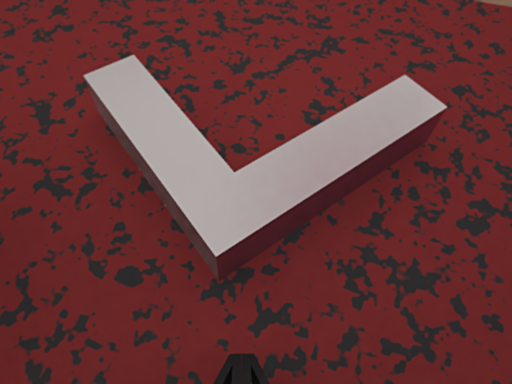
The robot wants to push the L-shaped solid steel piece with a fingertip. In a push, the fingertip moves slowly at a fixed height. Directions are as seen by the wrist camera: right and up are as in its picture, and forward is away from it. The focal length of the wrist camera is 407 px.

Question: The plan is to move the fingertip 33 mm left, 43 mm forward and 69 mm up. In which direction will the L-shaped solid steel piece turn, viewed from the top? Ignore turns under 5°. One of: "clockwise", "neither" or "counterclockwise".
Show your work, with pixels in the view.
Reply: The push goes from (241, 359) to (175, 178).
In the view, it goes mostly up.
The center of mass is at (253, 156).
The push's line passes left of the center of mass.
Pushing up, left of the center of mass, turns it clockwise.
Answer: clockwise

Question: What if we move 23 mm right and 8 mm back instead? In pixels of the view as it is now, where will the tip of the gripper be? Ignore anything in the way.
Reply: (305, 368)
